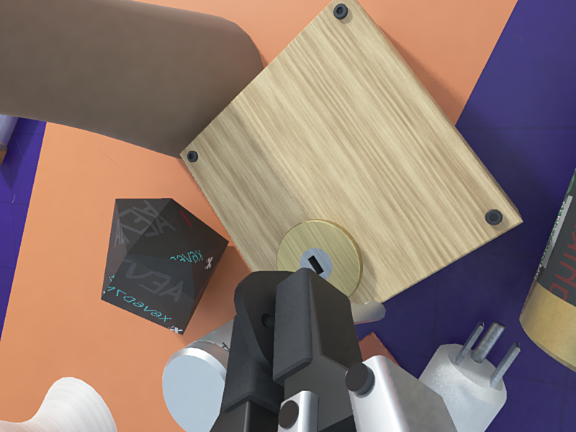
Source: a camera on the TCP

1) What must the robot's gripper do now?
Swing the held key's back end 18 degrees right and 10 degrees down in the image, pivoting on its tip. Move the held key 24.2 mm left and 11.2 mm up in the image. Then slide it straight in.
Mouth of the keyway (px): (315, 265)
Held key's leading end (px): (381, 309)
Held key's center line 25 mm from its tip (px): (333, 315)
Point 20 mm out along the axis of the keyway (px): (290, 278)
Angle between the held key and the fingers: 58 degrees
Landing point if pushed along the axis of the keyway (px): (384, 306)
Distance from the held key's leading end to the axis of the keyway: 26.7 mm
